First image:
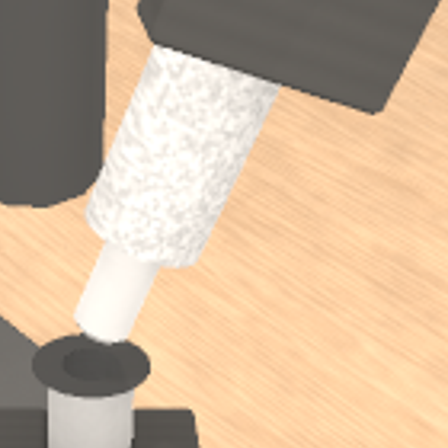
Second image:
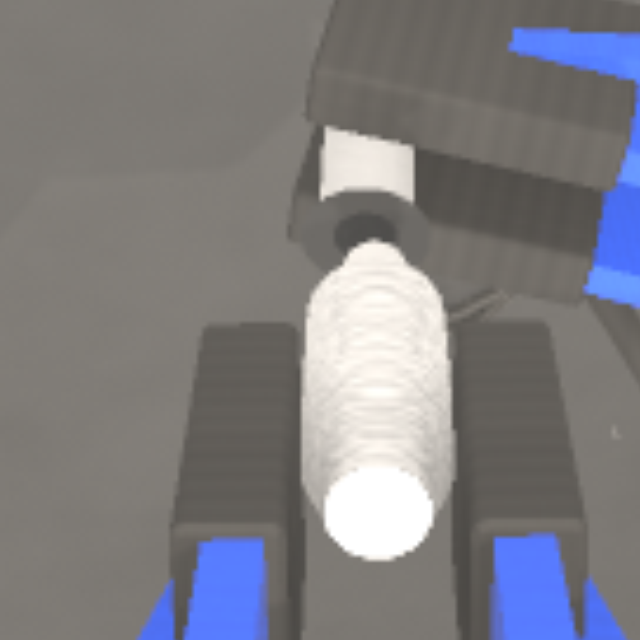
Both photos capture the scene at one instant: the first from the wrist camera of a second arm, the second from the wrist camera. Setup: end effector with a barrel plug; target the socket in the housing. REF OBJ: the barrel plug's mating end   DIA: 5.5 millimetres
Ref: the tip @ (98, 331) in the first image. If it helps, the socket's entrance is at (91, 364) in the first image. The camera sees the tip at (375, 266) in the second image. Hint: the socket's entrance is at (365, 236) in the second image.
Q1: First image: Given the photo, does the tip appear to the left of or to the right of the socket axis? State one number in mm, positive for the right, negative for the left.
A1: 1

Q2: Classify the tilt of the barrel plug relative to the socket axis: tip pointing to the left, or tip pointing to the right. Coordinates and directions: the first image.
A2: left

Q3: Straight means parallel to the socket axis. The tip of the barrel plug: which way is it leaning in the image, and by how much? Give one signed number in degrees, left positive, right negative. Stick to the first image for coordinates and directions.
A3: 20°

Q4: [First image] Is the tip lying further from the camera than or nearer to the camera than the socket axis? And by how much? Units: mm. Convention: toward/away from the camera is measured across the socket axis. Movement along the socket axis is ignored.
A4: nearer, 1 mm
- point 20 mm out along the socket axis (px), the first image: (95, 174)
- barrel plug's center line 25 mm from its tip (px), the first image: (204, 95)
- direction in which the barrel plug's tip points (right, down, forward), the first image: [-0.36, 0.79, 0.50]
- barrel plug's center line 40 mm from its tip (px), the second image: (378, 498)
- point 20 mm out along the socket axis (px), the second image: (359, 403)
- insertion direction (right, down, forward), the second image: [0.01, -0.71, 0.70]
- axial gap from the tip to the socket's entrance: 4 mm
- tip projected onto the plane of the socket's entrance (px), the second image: (376, 233)
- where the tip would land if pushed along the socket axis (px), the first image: (97, 369)
